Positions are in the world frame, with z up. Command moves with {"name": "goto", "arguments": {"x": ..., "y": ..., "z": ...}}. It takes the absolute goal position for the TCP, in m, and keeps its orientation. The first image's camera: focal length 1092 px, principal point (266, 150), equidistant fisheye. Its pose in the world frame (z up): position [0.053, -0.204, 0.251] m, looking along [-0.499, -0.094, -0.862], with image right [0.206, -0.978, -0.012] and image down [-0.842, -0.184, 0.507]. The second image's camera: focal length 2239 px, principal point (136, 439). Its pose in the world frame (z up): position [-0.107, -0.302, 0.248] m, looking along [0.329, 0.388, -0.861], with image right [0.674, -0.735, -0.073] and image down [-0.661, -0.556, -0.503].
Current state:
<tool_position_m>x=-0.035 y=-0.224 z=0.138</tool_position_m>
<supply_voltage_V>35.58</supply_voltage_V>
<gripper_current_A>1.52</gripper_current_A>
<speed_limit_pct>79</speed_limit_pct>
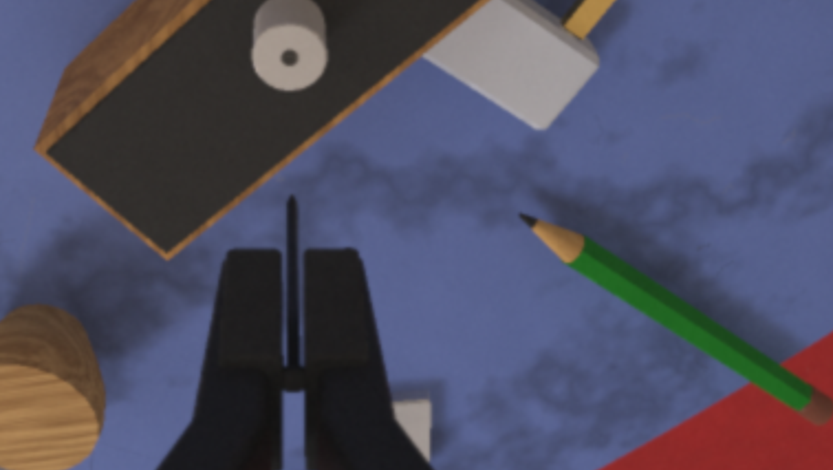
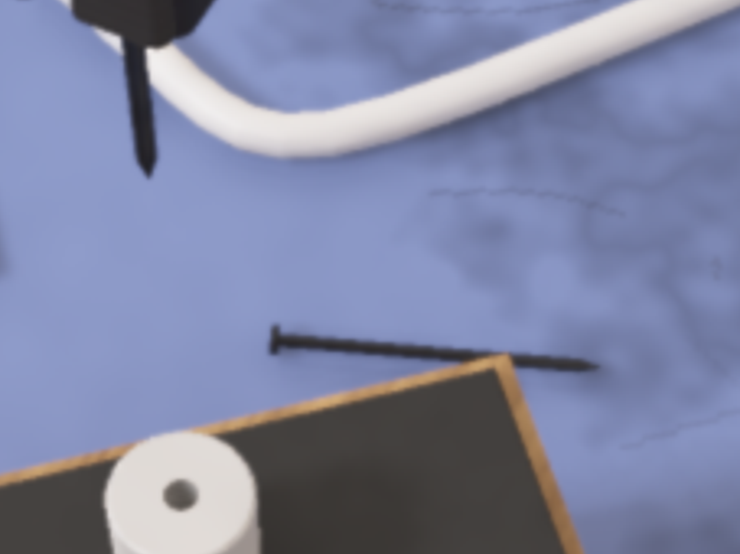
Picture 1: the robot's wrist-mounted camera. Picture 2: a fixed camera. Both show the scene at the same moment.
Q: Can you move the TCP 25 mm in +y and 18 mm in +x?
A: {"name": "goto", "arguments": {"x": -0.017, "y": -0.199, "z": 0.138}}
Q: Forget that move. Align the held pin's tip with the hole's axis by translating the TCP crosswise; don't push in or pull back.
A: {"name": "goto", "arguments": {"x": -0.036, "y": -0.224, "z": 0.138}}
